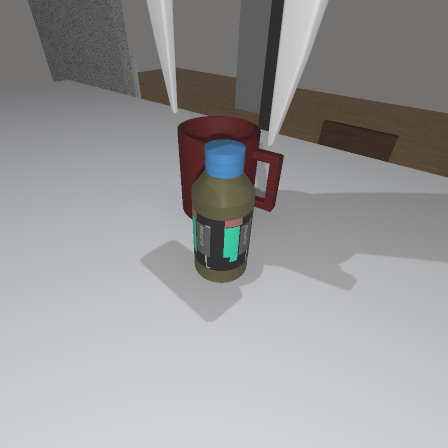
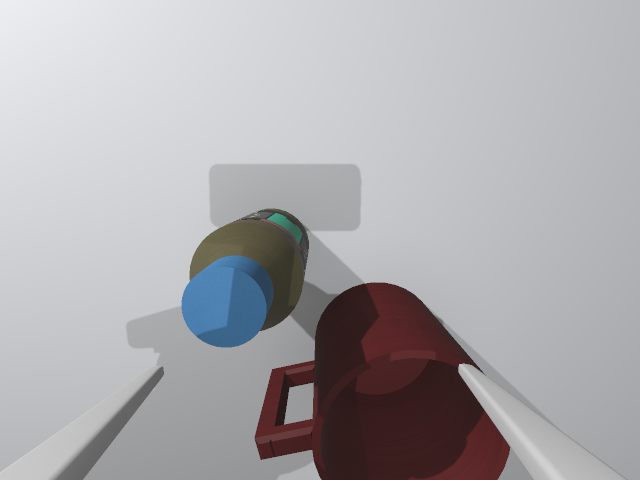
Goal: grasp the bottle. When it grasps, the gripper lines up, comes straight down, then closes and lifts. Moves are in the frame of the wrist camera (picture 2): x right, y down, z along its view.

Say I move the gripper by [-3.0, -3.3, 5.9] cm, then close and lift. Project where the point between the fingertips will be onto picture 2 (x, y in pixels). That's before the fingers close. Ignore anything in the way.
[254, 259]

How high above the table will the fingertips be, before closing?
5.1 cm

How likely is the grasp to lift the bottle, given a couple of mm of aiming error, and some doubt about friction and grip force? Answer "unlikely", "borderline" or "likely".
likely

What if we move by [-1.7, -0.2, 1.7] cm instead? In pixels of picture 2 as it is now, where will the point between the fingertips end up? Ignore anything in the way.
[268, 346]

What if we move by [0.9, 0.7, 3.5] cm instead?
[334, 353]
